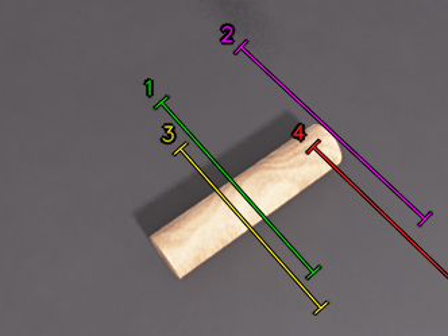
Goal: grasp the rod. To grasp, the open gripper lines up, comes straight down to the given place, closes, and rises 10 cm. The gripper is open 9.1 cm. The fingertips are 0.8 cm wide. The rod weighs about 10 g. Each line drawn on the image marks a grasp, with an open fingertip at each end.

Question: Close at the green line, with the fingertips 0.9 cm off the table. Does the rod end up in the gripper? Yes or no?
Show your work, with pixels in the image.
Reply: Open fingertips: (161, 102) and (313, 272)
Way in: clear.
The fingers overlap it by 0.9 cm from their tips.
Width at the pads: 1.6 cm
Once gripped, the pads press on it about 5° from head-on.
Weight: about 10 g
Center of mass: (249, 198), 0.1 cm horizontally from the middle of where it's gripped
The pads can hold that.
Answer: Yes
